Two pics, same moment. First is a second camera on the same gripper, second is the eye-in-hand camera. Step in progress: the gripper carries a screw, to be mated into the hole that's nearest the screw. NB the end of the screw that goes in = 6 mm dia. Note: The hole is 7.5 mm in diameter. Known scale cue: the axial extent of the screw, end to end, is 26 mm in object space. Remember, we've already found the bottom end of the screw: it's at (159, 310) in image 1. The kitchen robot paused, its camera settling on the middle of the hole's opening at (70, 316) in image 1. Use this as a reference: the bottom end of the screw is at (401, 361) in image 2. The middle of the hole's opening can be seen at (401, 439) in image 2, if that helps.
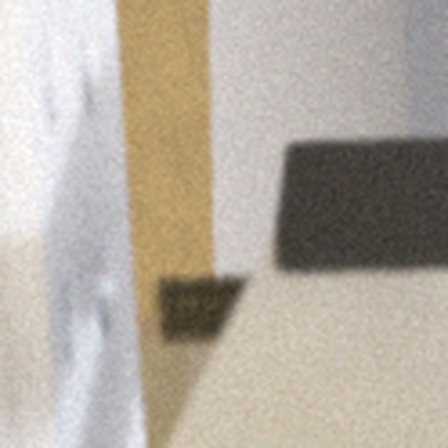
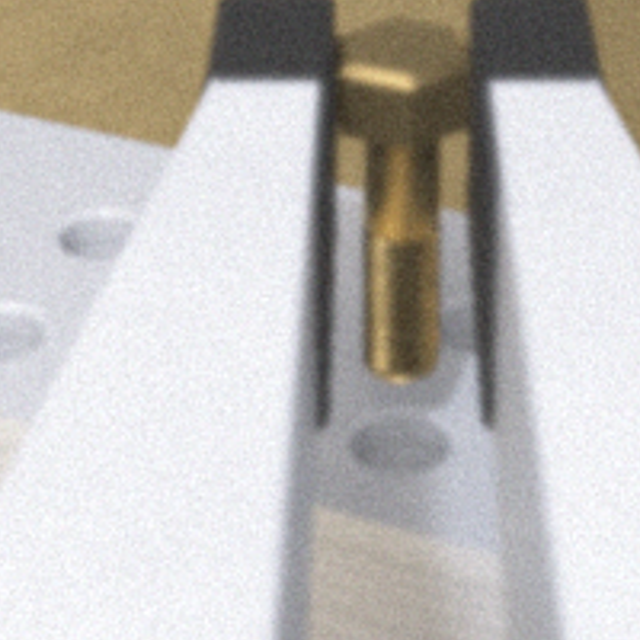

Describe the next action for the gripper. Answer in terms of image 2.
It's lined up and straight, so push it straight in.
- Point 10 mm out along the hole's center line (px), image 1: (201, 312)
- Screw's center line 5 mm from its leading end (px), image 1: (224, 309)
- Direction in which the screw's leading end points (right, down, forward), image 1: [-1.00, 0.03, -0.03]
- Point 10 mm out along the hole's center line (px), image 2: (401, 327)
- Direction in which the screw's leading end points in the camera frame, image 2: [0.00, 0.94, 0.35]
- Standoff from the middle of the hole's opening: 6.7 mm
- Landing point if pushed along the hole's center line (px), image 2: (401, 435)
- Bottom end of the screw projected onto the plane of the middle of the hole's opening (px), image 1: (71, 313)
